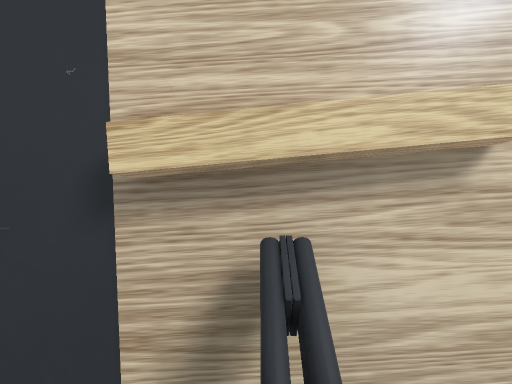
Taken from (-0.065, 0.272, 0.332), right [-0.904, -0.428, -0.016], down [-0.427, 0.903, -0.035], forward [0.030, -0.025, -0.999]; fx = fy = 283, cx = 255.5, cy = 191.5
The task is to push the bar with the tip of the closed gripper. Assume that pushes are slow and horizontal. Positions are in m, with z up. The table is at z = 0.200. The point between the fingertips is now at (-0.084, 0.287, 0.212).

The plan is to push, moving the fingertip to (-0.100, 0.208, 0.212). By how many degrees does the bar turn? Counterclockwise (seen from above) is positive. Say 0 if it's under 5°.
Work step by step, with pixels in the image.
The push goes from (284, 253) to (398, 100).
In the image, it goes mostly up.
The center of mass is at (313, 134).
The push's line passes right of the center of mass.
Pushing up, right of the center of mass, turns it counterclockwise.
Answer: 18

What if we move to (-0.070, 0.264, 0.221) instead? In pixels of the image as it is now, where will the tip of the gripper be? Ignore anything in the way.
(280, 189)
